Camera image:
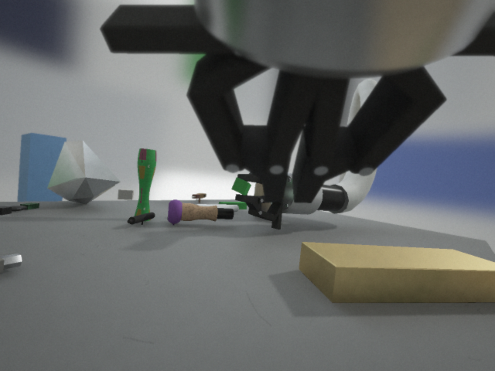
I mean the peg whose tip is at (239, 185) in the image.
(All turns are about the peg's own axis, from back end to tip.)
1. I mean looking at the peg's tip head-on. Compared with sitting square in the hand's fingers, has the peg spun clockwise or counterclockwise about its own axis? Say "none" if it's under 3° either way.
clockwise
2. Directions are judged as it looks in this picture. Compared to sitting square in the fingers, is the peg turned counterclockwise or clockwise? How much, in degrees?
clockwise, 18°
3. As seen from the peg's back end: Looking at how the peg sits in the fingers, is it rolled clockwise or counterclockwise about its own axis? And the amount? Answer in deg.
counterclockwise, 18°
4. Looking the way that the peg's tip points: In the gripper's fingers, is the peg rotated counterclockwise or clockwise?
counterclockwise
